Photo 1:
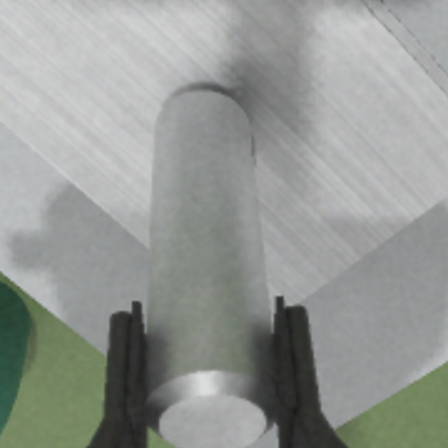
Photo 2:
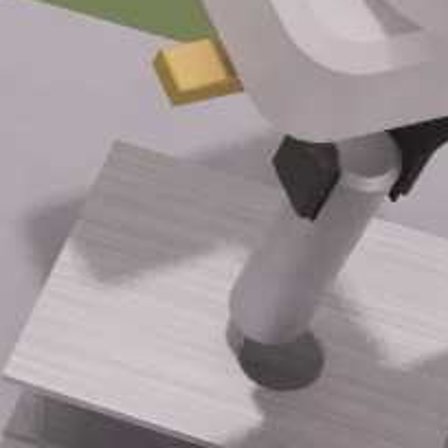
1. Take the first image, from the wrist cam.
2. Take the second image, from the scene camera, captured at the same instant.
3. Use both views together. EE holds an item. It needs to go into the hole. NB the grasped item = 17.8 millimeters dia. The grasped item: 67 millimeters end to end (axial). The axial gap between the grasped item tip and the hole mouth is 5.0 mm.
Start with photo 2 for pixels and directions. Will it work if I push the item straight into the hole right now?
No. Swing the item's rear end 14° left and 5° away from the camera, pivoting on its tip. Move the item 4 mm right and 7 mm towards the camera. Then slide it straight in.

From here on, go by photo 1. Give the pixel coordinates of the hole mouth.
(207, 152)

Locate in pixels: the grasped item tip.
(201, 124)

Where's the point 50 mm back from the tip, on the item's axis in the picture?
(209, 327)

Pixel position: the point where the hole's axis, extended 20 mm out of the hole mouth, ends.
(190, 200)

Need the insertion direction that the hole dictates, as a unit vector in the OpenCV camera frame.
[0.16, -0.58, 0.80]

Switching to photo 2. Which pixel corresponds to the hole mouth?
(281, 354)

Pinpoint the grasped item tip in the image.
(265, 312)

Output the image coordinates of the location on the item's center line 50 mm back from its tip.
(336, 191)

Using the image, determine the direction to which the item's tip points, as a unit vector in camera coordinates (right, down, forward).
[-0.25, 0.58, 0.77]

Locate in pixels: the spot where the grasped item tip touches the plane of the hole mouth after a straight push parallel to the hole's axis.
(264, 326)

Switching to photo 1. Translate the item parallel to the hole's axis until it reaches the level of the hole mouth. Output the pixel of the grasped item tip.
(205, 114)
